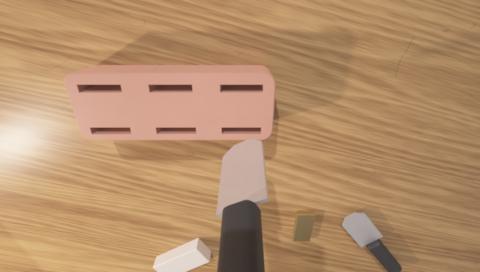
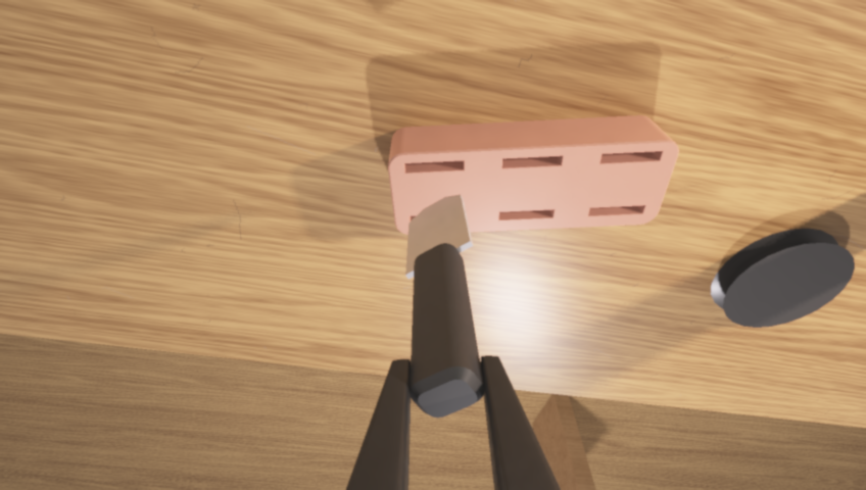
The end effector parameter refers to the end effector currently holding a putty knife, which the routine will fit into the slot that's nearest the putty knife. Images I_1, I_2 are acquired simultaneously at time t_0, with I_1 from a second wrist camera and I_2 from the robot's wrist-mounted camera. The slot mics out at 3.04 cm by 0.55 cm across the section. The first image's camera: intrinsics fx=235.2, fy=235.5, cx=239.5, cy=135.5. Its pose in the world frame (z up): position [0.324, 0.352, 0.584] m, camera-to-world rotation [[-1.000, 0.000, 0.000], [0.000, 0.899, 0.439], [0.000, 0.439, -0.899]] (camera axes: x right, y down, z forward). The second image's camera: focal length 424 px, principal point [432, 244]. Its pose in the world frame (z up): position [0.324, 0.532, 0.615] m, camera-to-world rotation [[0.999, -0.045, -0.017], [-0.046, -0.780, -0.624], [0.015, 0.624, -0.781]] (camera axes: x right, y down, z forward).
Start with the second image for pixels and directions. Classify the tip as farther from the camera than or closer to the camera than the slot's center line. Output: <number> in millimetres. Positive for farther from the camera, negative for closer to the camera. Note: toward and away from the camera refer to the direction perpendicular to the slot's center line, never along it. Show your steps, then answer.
The second image: tip at [435, 203], slot at [434, 167]
The first image: tip at [242, 142], slot at [241, 130]
Let g be the gap along the axis, d the offset away from the second image's camera, and s the offset to the right in the second image
s ≈ -0.2 mm
In the second image it looks 16.8 mm out along the axis: 0.47 g + 0.88 d = 16.8
In the first image it looks 7.5 mm out along the axis: 0.42 g - 0.91 d - 0.03 s = 7.5
Solving: g = 27.4 mm, d = 4.4 mm
=> +4.4

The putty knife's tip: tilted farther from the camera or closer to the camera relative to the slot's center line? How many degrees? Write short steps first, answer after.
If it were straight, the putty knife would be seen about 33° from end-on
It's seen about 24° from end-on
Its tail end leans 33 - 24 = 9° closer to the camera, so its tip points farther from the camera
=> Farther, 9 deg

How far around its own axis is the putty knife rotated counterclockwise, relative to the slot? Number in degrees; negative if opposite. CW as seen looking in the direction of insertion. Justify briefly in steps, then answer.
Across its tip, its midline runs from [424, 209] to [445, 197]
Matched to the slot, that would run from [422, 204] to [447, 203]
So it's rolled about 28° counterclockwise
=> +28

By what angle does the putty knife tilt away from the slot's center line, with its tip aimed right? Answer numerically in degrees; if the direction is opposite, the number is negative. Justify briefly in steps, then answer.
Tip at [435, 203]
50 mm back along its center line: [438, 258]
If it were straight, that would be at [437, 276]
The difference has a component of 1.7 px right
At about 2.7 px/mm, that's 1.7 / 2.7 = 0.6 mm
Its tail end leans asin(0.6 / 50) = 1° that way, so its tip points left
=> -1

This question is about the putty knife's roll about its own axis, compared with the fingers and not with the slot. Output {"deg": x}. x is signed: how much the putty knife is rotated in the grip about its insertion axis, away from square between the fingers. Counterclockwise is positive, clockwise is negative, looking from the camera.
{"deg": 28}
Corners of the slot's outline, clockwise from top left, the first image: [221, 127], [261, 127], [261, 134], [221, 134]
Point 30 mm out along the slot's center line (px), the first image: [241, 150]
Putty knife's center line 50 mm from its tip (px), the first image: [241, 205]
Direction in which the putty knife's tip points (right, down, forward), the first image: [0.01, -0.58, 0.81]
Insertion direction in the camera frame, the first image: [0.00, -0.44, 0.90]
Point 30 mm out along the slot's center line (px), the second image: [435, 198]
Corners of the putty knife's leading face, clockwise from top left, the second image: [423, 208], [445, 196], [446, 198], [424, 210]
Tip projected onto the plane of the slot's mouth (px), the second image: [434, 174]
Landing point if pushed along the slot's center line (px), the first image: [242, 125]

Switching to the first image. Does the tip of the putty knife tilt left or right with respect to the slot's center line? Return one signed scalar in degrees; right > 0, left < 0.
+1

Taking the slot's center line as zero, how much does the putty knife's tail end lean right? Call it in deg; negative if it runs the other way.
-1
